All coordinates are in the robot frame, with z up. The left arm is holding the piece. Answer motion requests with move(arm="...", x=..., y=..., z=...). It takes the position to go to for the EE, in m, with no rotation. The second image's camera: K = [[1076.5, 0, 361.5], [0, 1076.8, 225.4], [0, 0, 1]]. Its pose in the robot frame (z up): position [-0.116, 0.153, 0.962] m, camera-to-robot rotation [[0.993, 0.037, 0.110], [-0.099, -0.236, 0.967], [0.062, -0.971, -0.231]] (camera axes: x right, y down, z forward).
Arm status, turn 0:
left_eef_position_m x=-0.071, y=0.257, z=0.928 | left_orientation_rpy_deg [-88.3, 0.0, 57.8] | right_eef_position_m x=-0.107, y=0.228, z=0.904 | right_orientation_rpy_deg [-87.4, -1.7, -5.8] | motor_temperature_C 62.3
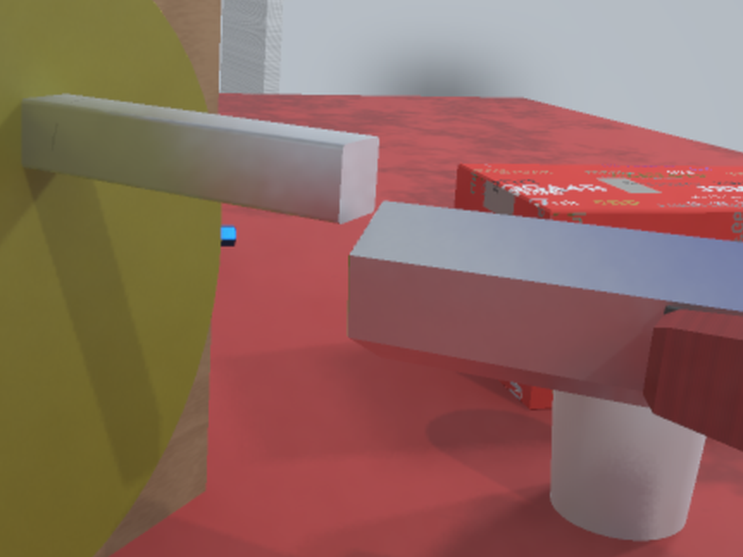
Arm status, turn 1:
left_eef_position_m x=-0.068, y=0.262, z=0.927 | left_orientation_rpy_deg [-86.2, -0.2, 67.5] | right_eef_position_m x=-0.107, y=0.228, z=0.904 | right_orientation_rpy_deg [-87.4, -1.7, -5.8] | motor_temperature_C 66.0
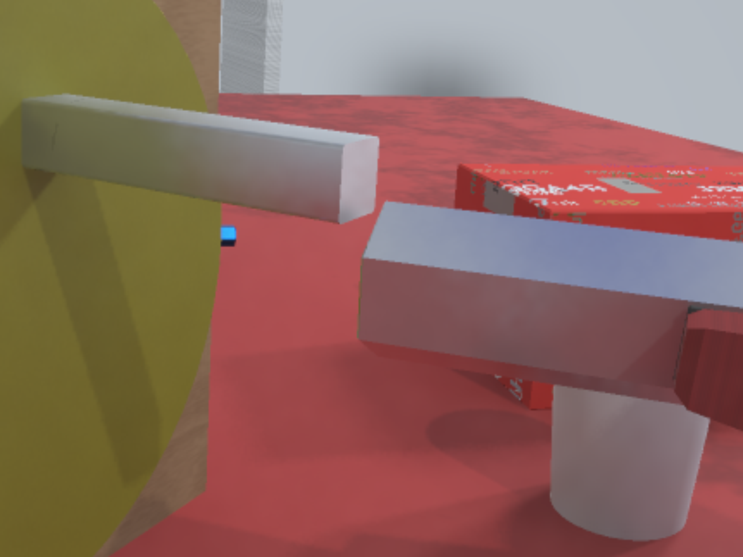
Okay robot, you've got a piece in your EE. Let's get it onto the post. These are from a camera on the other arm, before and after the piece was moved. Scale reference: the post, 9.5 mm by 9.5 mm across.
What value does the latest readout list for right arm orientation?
[-87.4, -1.7, -5.8]

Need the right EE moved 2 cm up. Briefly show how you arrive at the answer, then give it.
Now at x=-0.107, y=0.228, z=0.904
Move by x=0.000, y=0.000, z=0.020
x: -0.107 + 0.000 = -0.107
y: 0.228 + 0.000 = 0.228
z: 0.904 + 0.020 = 0.924
Final answer: move(arm="right", x=-0.107, y=0.228, z=0.924)

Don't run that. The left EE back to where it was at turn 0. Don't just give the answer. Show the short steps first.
Now at x=-0.068, y=0.262, z=0.927
Move by x=-0.003, y=-0.005, z=0.001
x: -0.068 - 0.003 = -0.071
y: 0.262 - 0.005 = 0.257
z: 0.927 + 0.001 = 0.928
Final answer: move(arm="left", x=-0.071, y=0.257, z=0.928)
